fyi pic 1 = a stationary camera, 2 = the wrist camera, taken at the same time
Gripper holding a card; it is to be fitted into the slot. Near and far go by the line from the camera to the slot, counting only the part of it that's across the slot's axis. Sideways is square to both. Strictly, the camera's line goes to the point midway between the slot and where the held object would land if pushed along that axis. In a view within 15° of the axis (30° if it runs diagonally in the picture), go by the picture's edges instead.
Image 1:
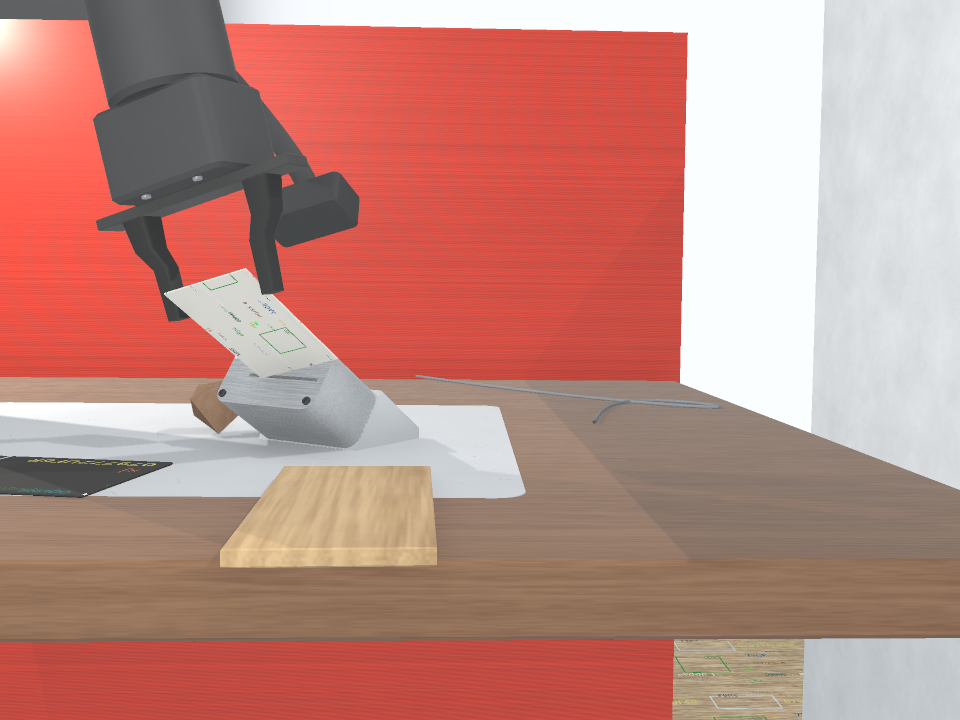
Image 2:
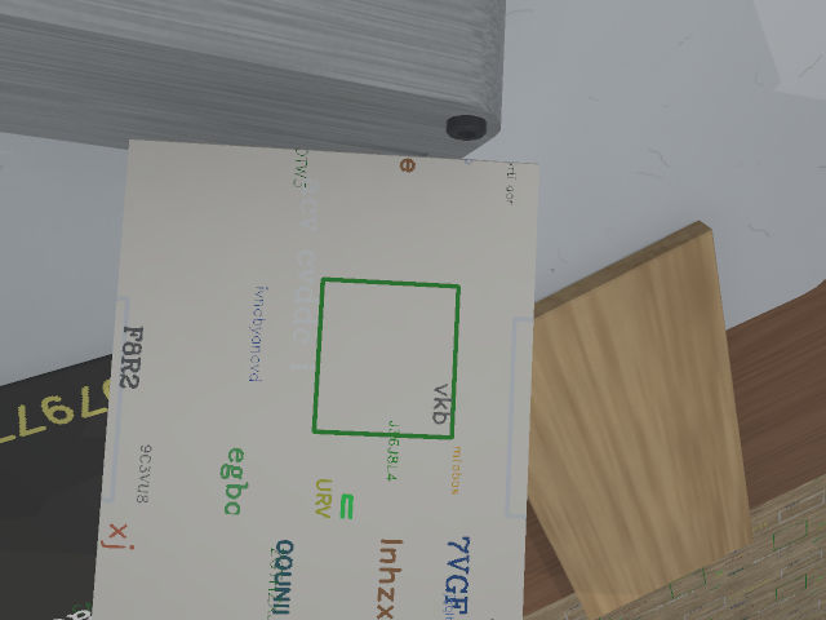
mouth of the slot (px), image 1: [282, 377]
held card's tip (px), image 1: [299, 368]
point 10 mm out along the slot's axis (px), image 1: [272, 368]
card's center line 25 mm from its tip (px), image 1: [273, 345]
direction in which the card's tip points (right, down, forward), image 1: [0.44, 0.53, 0.72]
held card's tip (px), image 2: [337, 151]
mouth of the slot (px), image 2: [234, 124]
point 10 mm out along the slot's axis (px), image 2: [229, 198]
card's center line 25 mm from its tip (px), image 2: [326, 340]
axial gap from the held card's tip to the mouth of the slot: 3.1 mm
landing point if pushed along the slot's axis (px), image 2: [338, 129]
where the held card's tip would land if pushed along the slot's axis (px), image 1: [302, 371]
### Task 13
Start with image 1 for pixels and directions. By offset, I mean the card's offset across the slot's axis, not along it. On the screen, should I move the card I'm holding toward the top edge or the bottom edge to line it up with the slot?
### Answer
bottom
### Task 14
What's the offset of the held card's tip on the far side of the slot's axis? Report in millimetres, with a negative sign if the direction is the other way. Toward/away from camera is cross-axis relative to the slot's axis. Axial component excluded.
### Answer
-9.5
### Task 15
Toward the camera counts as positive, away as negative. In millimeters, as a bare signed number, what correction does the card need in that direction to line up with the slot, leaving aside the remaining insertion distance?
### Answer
-9.5
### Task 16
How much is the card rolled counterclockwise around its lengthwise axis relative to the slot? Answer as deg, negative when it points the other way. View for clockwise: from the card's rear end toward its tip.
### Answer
17
